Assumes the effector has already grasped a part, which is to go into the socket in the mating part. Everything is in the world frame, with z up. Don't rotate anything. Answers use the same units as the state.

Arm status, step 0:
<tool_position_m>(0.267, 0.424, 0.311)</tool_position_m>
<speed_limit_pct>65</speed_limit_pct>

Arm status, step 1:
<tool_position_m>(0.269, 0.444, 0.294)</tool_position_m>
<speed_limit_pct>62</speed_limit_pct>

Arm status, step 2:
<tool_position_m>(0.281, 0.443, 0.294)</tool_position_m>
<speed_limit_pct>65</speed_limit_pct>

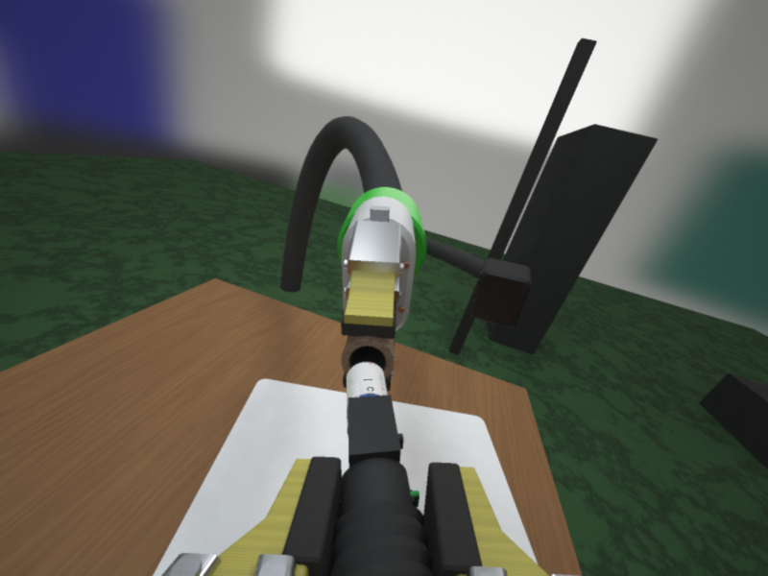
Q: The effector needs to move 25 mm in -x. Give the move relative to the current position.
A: (-0.025, 0.000, 0.000)
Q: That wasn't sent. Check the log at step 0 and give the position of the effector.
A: (0.267, 0.424, 0.311)
